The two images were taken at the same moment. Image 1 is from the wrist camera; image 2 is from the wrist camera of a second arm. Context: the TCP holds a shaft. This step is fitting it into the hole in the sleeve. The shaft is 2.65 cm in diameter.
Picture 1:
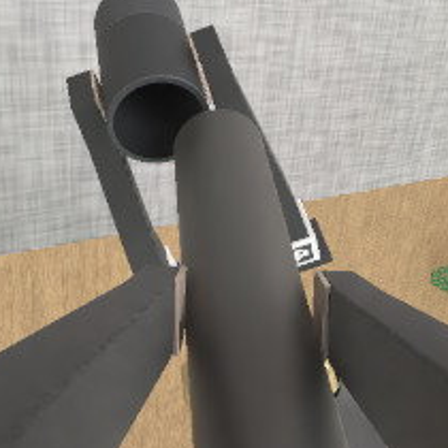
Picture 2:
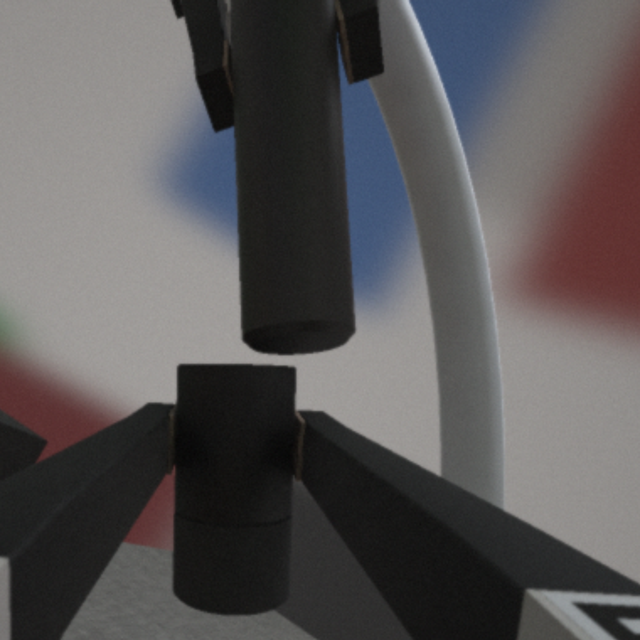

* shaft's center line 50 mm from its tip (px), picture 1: [235, 248]
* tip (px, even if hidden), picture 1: [217, 146]

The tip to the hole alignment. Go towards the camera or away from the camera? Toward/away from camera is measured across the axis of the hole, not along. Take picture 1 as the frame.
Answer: towards
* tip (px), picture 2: [298, 344]

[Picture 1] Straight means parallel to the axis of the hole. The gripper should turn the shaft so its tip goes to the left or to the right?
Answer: So the tip goes to the left.

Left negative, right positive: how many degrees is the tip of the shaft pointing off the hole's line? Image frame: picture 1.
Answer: 4°
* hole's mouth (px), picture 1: [158, 122]
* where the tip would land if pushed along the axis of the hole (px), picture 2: [297, 365]
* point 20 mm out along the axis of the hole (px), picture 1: [167, 165]
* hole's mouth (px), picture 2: [236, 365]
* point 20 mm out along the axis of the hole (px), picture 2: [238, 287]
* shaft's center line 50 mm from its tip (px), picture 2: [288, 147]
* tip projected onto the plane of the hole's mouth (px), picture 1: [214, 136]

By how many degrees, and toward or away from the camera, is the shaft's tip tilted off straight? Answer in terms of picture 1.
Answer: 9 degrees, away from the camera.

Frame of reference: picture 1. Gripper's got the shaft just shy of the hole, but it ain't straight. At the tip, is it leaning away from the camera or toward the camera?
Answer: Away

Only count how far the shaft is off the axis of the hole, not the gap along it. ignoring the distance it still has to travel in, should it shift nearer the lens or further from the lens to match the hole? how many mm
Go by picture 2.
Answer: further from the lens, 10.4 mm

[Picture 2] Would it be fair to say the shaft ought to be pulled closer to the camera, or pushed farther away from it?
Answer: pushed

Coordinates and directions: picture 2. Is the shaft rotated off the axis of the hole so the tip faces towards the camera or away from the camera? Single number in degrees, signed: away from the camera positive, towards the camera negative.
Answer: -9

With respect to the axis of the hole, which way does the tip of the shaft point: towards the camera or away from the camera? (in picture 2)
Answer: towards

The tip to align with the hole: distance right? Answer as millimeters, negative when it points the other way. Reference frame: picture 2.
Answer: -14.9

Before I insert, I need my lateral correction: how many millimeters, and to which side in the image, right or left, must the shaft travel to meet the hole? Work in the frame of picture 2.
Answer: 14.9 mm, left
